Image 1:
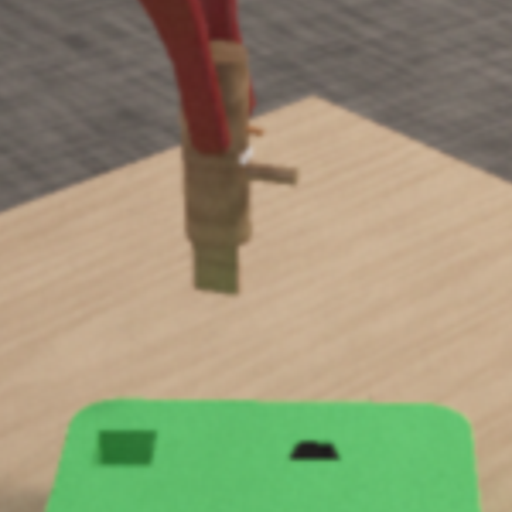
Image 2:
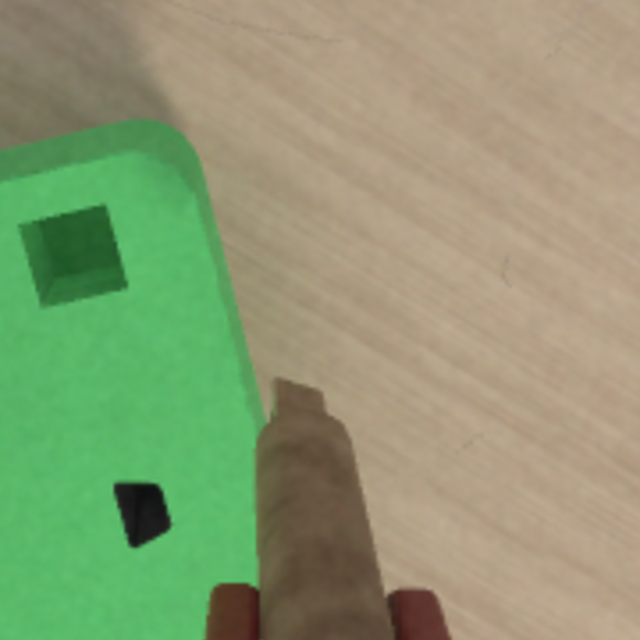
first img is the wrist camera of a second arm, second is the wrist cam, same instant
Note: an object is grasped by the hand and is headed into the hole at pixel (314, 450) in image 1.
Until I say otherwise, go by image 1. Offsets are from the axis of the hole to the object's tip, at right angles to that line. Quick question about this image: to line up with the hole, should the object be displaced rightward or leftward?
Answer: It should be displaced rightward.
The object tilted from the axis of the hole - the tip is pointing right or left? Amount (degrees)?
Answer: 0°
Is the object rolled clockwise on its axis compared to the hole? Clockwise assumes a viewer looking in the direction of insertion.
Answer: Yes
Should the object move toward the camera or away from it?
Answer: toward
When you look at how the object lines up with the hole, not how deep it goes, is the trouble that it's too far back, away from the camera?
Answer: Yes
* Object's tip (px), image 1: [220, 286]
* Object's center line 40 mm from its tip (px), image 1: [213, 90]
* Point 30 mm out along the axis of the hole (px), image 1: [314, 311]
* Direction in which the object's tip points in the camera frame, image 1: [0.01, 0.84, 0.54]
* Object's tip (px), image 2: [296, 416]
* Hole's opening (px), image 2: [143, 511]
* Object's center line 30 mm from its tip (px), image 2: [317, 582]
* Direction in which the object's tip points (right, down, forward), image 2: [-0.01, -0.16, 0.99]
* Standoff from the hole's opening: 21.2 mm
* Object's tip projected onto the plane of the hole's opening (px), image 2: [287, 338]
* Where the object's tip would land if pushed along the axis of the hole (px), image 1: [223, 379]
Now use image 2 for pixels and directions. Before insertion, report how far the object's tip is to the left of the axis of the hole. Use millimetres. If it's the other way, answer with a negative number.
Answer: -17.6
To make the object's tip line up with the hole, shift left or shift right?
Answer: Left
